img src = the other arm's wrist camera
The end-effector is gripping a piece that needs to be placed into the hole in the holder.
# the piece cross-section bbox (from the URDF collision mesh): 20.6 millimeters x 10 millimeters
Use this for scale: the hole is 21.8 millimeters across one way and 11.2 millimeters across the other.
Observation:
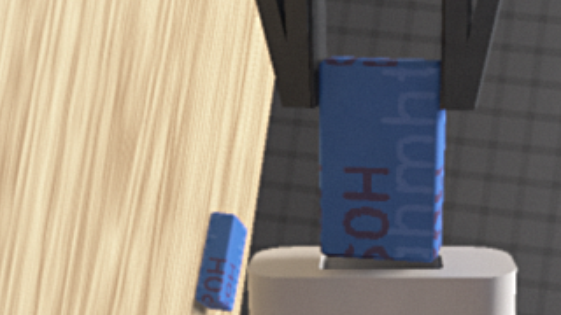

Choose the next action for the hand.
Turn the piece 8° counterclockwise, as seen from its rear end. Then push it straight in.
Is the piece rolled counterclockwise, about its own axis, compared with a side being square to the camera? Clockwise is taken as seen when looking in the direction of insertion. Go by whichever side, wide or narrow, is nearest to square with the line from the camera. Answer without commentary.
no
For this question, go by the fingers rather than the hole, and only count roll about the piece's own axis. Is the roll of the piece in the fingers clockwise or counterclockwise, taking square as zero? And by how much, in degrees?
0°
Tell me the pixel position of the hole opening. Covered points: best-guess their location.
(381, 261)
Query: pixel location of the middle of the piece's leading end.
(381, 253)
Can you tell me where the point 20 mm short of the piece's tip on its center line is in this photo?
(382, 141)
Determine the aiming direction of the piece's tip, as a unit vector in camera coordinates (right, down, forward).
[-0.02, 0.96, 0.29]
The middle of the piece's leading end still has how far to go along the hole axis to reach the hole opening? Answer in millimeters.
1.4 mm
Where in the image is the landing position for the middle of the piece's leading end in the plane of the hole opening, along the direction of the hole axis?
(381, 261)
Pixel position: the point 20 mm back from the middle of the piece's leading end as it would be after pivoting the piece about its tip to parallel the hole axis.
(380, 141)
